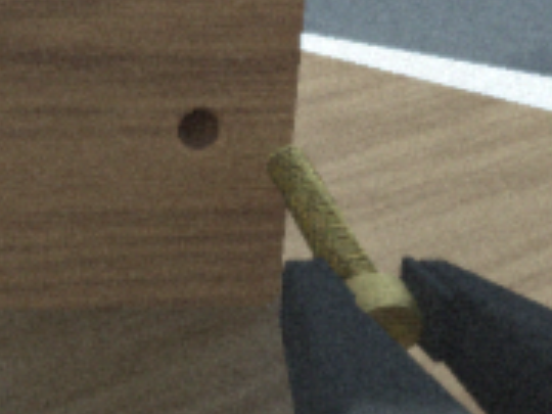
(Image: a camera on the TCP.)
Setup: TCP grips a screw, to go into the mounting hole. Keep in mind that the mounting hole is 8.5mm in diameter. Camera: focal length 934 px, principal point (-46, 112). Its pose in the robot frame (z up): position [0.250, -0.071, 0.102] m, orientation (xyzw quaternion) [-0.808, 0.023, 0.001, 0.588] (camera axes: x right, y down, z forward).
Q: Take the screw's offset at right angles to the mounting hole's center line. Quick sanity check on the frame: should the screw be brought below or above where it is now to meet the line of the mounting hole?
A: Above
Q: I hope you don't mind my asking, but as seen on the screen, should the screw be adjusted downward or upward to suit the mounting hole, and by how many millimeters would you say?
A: Upward, 4 mm
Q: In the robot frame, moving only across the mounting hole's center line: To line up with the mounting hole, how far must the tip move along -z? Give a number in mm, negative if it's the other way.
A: -5
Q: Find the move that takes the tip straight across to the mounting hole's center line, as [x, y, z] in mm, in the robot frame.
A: [-16.0, 0.9, 4.9]
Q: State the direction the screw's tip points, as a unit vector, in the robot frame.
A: [0.05, 0.98, 0.18]
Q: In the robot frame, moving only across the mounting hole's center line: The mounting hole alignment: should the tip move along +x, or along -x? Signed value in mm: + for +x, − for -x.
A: -16
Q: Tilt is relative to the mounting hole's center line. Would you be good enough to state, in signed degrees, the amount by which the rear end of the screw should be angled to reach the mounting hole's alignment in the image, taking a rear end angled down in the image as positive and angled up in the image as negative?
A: -10°
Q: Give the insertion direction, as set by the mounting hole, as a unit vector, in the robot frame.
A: [0.05, 1.00, 0.00]
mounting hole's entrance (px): (200, 132)
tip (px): (286, 161)
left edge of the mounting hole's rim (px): (178, 131)
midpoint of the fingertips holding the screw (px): (357, 288)
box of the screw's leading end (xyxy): [266, 145, 306, 178]
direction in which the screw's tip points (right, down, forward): [0.01, -0.48, 0.88]
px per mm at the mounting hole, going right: 5.0
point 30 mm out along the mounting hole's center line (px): (241, 190)
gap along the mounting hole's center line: 5 mm
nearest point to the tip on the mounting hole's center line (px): (205, 139)
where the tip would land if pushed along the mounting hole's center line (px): (279, 153)
